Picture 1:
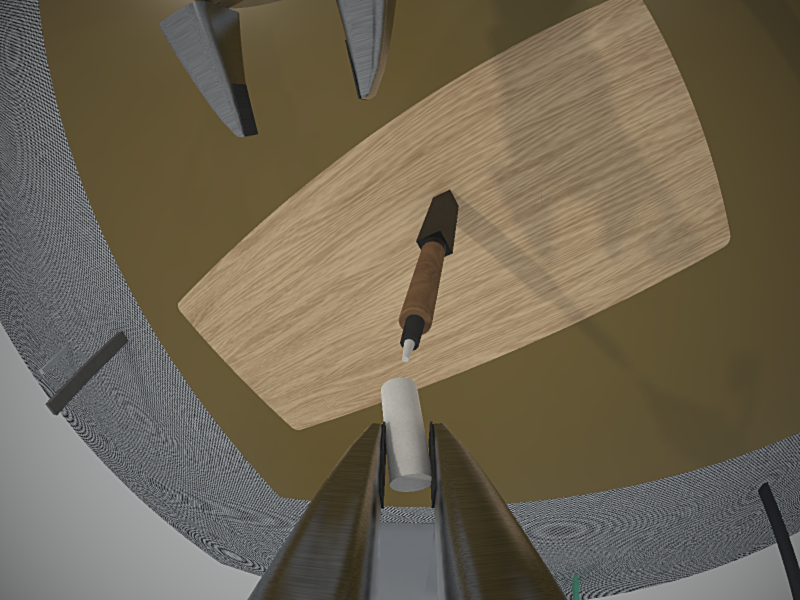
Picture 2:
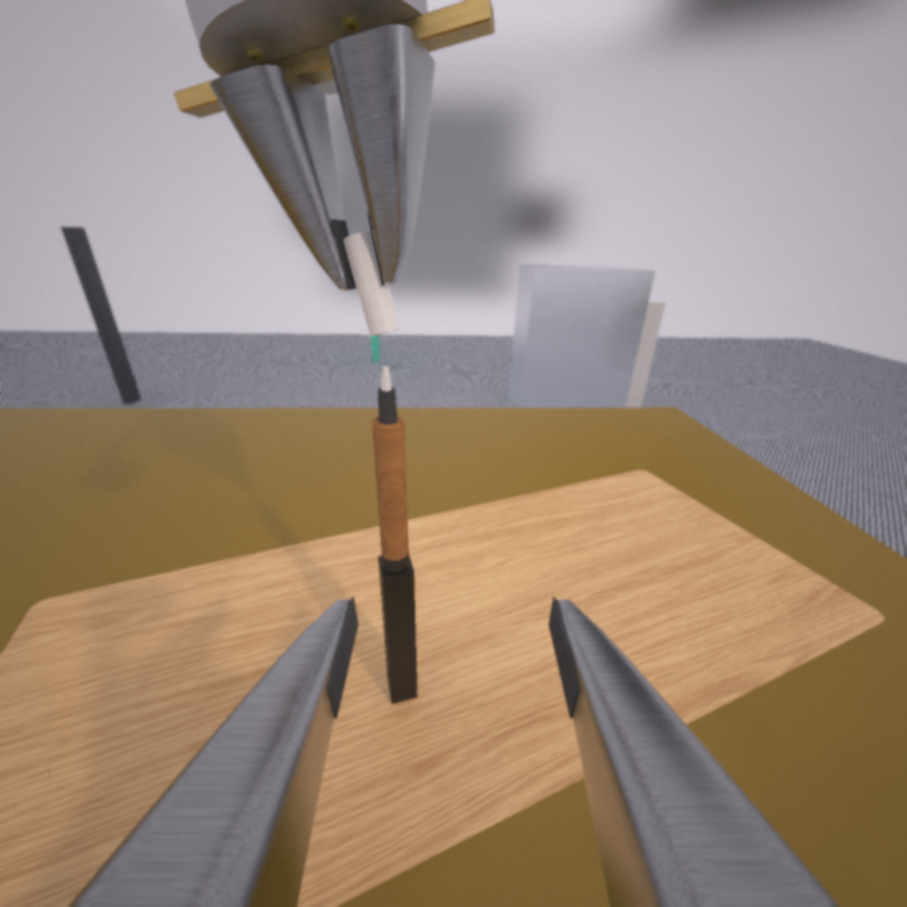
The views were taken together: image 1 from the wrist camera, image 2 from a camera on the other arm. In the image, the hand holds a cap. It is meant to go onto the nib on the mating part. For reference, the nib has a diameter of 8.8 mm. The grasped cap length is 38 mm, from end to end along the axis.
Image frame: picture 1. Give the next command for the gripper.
Swing the cap's tail end 17° left and 3° closer to the camera, pivoting on its leading end. Shift the cap 2 mm closer to the camera. Then guide it straight on.
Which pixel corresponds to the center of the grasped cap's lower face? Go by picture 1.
[399, 388]
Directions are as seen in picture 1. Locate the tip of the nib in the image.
[405, 359]
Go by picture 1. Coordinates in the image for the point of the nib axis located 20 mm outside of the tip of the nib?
[395, 395]
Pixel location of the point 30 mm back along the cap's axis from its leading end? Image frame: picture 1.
[408, 461]
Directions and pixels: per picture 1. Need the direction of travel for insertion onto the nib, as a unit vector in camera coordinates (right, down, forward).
[0.16, -0.51, 0.85]
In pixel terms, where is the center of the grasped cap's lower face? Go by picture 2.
[385, 332]
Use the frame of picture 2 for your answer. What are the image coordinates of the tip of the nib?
[385, 367]
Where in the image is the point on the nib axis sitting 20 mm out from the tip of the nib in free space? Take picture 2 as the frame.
[382, 319]
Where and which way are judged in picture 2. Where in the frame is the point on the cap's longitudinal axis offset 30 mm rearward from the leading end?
[365, 257]
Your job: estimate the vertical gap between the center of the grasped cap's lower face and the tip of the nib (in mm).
14 mm
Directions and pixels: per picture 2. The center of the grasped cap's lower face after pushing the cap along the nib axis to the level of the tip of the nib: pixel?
[386, 365]
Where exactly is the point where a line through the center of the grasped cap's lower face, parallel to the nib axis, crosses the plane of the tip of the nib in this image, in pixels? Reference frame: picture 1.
[405, 363]
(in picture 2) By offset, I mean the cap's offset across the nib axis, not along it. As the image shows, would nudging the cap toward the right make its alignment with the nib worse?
Yes
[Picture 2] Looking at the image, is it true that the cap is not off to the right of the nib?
No
